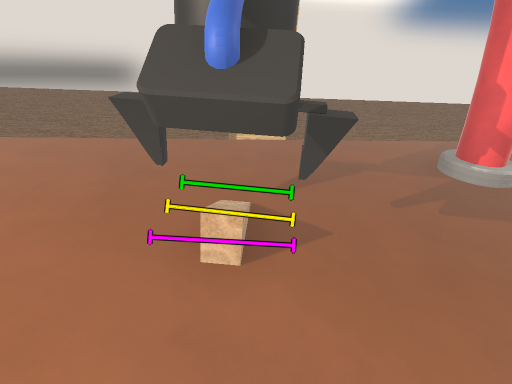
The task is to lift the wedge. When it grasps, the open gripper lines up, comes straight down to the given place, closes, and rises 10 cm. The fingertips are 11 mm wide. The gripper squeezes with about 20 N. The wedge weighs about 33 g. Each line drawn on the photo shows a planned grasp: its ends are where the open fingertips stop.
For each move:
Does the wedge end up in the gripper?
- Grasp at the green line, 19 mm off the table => No
